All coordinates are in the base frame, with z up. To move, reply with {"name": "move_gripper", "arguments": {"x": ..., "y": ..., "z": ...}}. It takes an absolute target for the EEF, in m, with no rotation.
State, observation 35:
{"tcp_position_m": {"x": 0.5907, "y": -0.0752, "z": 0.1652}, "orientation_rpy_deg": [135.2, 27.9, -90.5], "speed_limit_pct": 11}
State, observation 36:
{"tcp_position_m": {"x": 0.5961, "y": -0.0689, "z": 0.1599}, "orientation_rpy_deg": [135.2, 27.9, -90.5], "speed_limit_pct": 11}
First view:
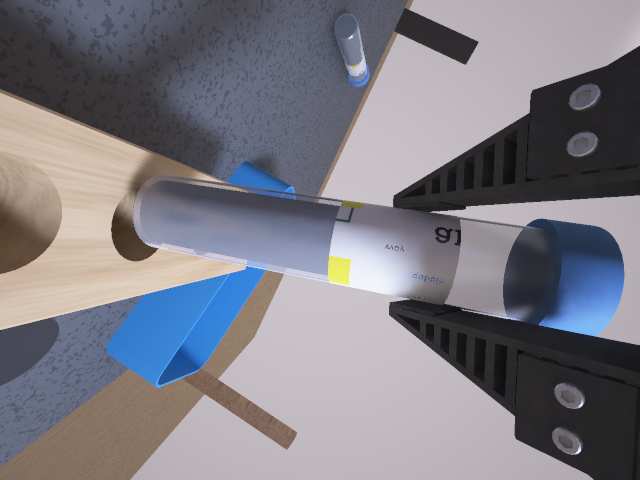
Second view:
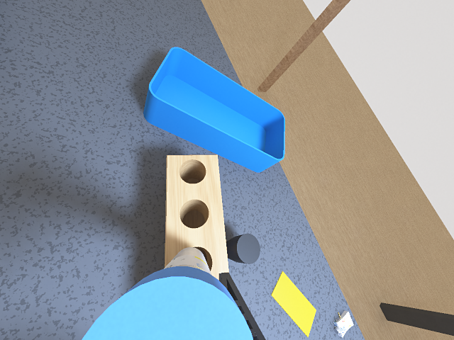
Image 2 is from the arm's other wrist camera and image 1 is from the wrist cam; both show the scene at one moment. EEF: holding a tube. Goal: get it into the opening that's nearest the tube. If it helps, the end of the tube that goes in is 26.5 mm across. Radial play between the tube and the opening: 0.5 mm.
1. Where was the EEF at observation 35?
{"x": 0.5907, "y": -0.0752, "z": 0.1652}
